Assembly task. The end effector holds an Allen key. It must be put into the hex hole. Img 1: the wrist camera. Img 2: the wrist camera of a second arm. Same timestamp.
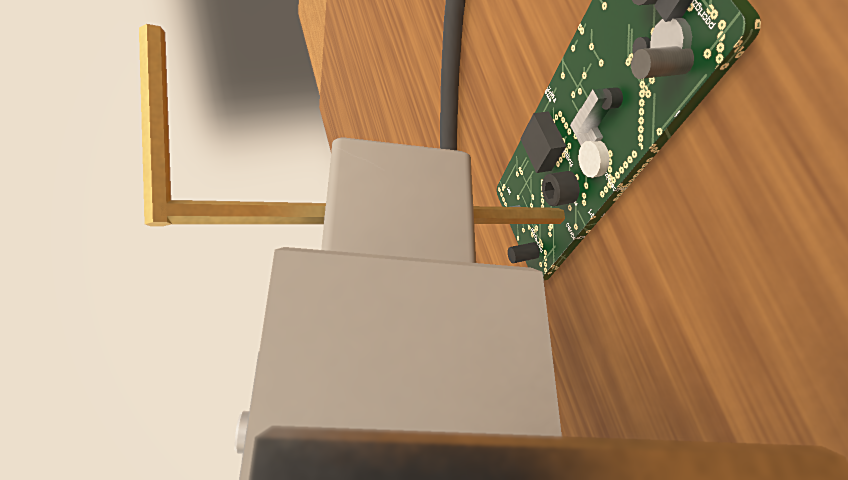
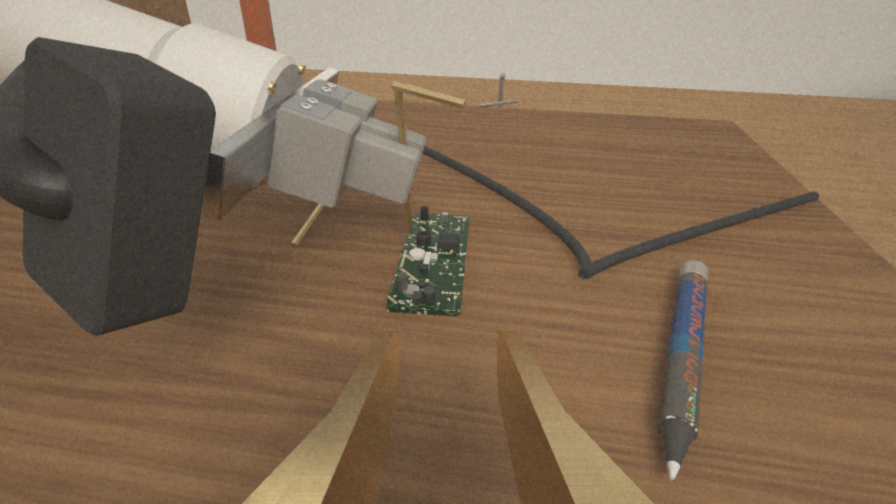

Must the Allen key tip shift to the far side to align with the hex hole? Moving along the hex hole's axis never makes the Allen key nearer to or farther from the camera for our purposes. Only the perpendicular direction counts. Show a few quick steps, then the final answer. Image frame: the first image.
The first image: leading end at x=560, y=216, hex hole at x=549, y=190
The second image: leading end at x=409, y=232, hex hole at x=423, y=233
Let g be the gap along the axis, d the offset away from the first image's camera, and s the offset downward in the first image
s ≈ 6.1 mm
In the first image it looks -1.4 mm out along the axis: 0.86 g + 0.51 d - 0.01 s = -1.4
In the second image it looks -7.0 mm across the axis (right is positive): 0.58 d - 0.82 s = -7.0
Solving: g = 0.5 mm, d = -3.4 mm
=> Yes
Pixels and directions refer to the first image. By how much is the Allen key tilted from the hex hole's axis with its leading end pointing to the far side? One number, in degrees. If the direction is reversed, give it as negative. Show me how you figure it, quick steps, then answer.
If it were straight, the Allen key would be seen about 59° from end-on
It's seen about 45° from end-on
Its back end leans 59 - 45 = 14° to the near side, so its leading end points to the far side
=> 14
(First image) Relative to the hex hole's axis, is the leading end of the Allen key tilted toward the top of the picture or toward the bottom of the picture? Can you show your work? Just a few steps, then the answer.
Leading end at x=560, y=216
50 mm back along its center line: x=353, y=213
If it were straight, that would be at x=338, y=257
The difference has a component of 39.9 px toward the top of the picture
At about 5.4 px/mm, that's 39.9 / 5.4 = 7.4 mm
Its back end leans asin(7.4 / 50) = 9° that way, so its leading end points toward the bottom of the picture
=> Down
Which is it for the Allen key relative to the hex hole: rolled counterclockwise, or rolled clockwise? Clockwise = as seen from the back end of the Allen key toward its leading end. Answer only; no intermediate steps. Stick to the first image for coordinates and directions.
Clockwise
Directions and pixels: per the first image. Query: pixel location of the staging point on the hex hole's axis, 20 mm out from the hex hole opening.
x=469, y=204
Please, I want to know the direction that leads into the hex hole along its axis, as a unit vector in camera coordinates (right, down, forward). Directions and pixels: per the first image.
[0.94, -0.17, 0.30]
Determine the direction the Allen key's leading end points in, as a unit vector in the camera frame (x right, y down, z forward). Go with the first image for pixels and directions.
[0.85, -0.01, 0.53]
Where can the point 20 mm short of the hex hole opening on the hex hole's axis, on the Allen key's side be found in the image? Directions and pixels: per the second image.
x=423, y=198
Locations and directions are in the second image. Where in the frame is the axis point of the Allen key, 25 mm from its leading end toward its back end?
x=406, y=195
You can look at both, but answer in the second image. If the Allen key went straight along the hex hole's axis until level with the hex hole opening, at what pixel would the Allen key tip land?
x=409, y=233
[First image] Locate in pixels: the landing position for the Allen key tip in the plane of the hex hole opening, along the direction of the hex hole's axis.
x=562, y=215
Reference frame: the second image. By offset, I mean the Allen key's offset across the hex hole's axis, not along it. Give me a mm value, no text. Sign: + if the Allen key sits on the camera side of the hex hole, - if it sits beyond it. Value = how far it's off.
-0.7
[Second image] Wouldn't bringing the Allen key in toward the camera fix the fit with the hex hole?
Yes
